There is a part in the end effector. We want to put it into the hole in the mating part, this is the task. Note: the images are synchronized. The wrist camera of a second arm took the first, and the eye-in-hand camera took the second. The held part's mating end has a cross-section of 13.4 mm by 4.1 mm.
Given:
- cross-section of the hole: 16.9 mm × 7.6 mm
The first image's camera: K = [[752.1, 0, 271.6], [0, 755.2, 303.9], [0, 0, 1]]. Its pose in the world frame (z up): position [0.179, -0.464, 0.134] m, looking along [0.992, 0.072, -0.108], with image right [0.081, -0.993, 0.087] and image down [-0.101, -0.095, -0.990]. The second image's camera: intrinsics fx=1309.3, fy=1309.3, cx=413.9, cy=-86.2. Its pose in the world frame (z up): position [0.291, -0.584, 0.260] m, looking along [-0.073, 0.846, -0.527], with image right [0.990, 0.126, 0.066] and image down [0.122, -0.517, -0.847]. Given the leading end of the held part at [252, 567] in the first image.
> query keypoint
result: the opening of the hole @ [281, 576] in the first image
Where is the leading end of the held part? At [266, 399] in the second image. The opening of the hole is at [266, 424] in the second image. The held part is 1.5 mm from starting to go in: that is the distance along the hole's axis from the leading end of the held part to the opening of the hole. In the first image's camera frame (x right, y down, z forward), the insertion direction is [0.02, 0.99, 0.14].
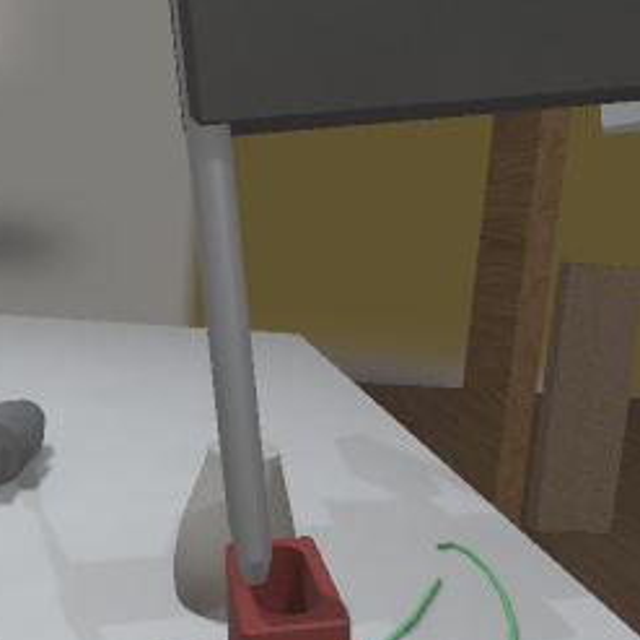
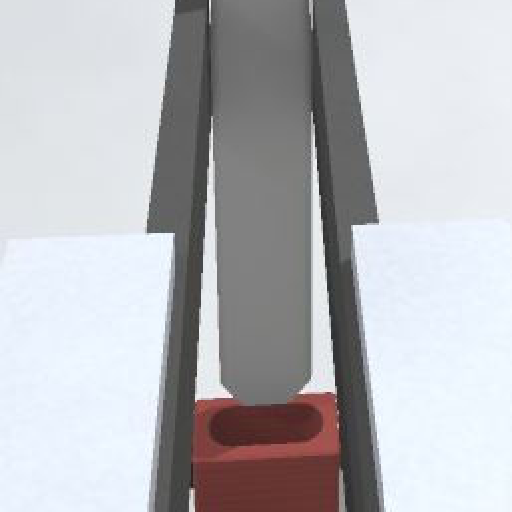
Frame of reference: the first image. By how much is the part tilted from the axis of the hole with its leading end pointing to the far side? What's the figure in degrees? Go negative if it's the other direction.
1
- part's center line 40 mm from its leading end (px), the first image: [216, 226]
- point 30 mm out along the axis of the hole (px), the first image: [276, 326]
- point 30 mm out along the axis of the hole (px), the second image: [264, 265]
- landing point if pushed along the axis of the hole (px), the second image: [266, 406]
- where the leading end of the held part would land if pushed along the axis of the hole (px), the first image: [252, 579]
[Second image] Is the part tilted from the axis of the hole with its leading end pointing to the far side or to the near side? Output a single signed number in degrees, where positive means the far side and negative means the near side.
-4
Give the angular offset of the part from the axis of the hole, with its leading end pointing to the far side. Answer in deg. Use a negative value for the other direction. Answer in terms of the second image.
-4
